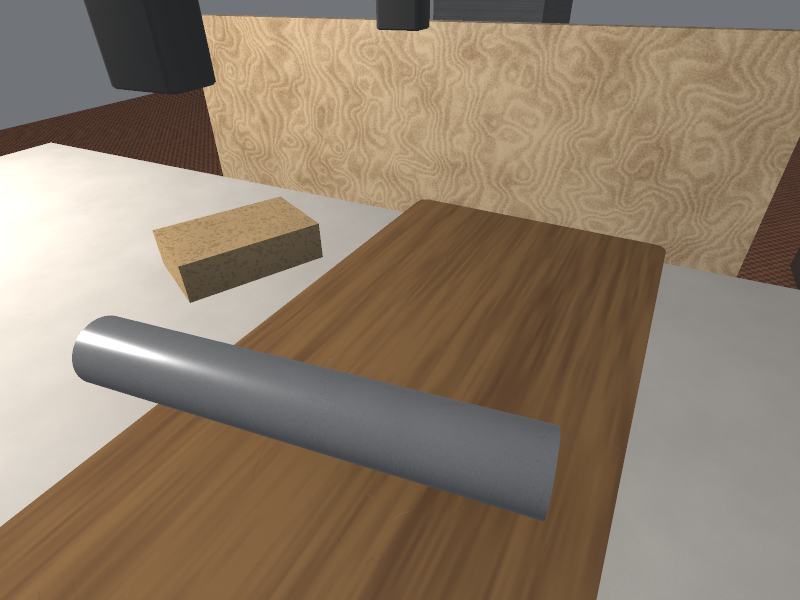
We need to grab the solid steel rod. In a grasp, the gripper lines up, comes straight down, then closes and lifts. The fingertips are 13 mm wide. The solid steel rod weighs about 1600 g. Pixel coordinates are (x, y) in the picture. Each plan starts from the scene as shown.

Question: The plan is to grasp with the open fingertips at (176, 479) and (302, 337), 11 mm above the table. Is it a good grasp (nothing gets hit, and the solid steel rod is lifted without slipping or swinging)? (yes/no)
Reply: no

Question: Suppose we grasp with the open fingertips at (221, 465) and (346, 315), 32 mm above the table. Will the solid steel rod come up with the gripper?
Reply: No
